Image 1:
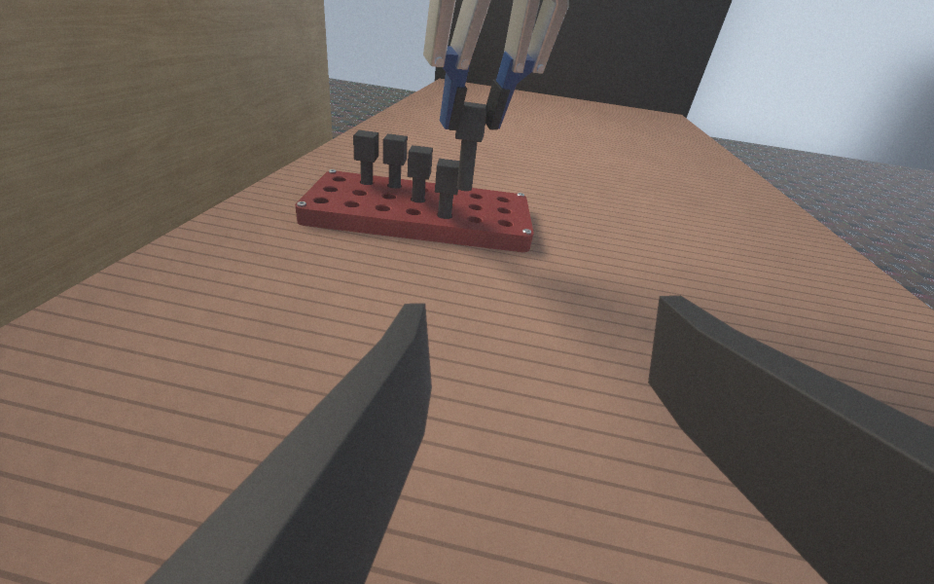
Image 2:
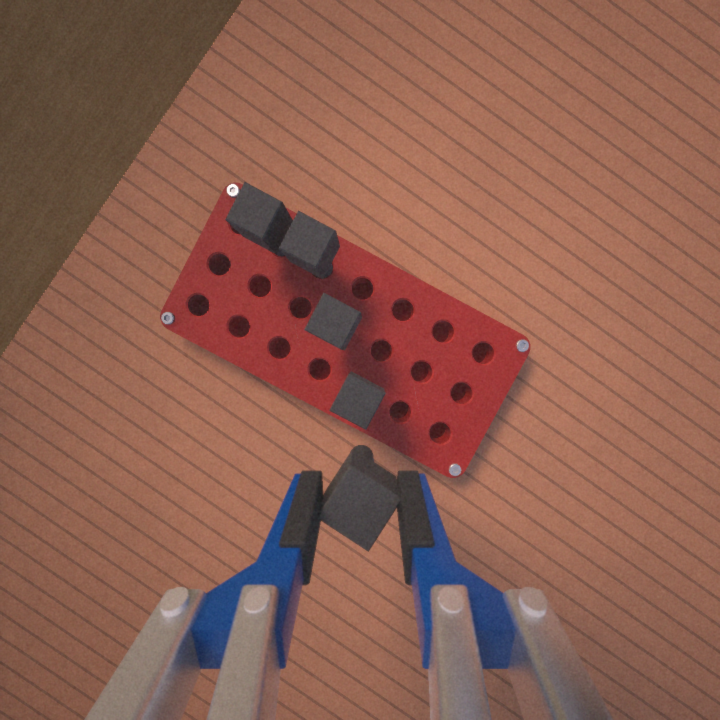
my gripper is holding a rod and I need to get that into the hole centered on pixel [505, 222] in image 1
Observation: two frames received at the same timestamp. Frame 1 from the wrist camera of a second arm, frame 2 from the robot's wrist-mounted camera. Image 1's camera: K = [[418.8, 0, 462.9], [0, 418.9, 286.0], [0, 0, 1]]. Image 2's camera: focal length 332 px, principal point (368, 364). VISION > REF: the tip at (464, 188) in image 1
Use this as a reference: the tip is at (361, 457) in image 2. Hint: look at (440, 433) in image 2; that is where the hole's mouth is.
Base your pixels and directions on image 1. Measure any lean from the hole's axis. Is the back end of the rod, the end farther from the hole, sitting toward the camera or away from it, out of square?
Away from it

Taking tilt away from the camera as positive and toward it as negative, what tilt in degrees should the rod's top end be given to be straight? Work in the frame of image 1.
-3°

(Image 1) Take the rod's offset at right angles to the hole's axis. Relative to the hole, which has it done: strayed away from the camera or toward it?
toward
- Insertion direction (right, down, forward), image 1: [-0.11, 0.82, 0.56]
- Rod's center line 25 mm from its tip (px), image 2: (360, 475)
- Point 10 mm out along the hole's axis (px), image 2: (444, 438)
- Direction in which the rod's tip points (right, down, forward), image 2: [-0.01, 0.02, 1.00]
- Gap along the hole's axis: 31.8 mm
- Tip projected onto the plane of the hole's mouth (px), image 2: (362, 438)
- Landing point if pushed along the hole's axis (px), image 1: (459, 229)
